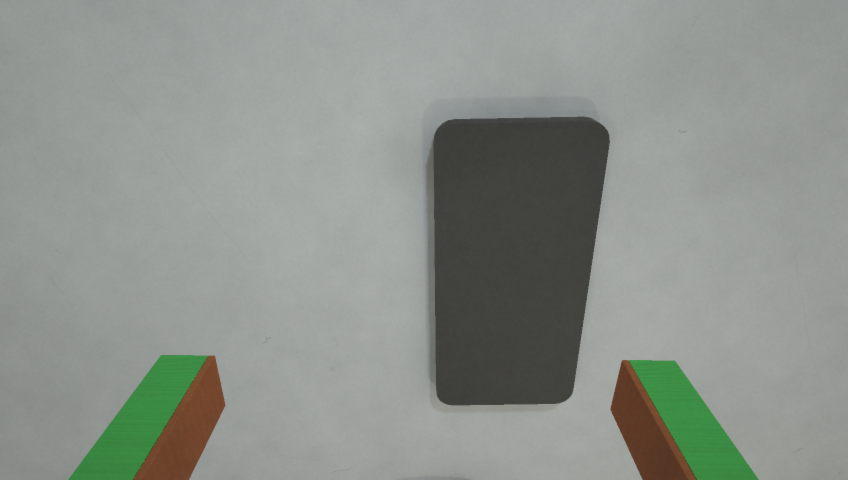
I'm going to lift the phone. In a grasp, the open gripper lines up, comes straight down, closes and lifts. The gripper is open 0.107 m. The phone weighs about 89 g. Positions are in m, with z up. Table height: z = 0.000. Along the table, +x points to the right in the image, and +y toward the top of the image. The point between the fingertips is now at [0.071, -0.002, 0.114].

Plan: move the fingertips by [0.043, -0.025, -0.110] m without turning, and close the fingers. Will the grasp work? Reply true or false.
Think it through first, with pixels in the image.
Open fingertips: [399, 265] and [616, 268]
Their height above the table: 0.005 m
Way in: clear.
The fingers overlap it by 0.005 m from their tips.
Width at the pads: 0.075 m
Once gripped, the pads press on it head-on.
Weight: about 89 g
Center of mass: [510, 278], 0.007 m horizontally from the middle of where it's gripped
The pads can hold that.
Answer: true

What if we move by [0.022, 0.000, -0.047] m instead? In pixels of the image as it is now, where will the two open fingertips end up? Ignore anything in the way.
[331, 288] and [630, 292]

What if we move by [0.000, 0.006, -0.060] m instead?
[277, 256] and [562, 260]
